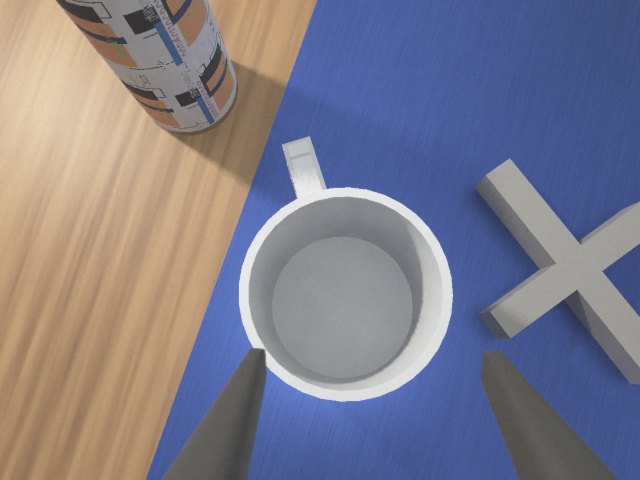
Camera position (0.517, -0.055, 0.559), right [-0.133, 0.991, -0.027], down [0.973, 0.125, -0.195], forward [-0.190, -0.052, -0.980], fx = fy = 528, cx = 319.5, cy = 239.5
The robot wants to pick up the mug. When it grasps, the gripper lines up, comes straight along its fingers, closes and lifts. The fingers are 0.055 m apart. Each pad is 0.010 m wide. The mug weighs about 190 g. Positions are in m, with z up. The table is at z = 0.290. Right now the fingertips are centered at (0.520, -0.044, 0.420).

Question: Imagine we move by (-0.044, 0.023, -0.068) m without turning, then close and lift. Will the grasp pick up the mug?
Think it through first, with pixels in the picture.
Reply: Open fingertips: (360, 251) and (500, 252)
Their height above the table: 0.062 m
Way in: clear.
The fingers overlap it by 0.023 m from their tips.
Width at the pads: 0.009 m
Once gripped, the pads press on it about 10° from head-on.
Weight: about 190 g
Center of mass: (339, 287)
The pads can hold that.
Answer: Yes
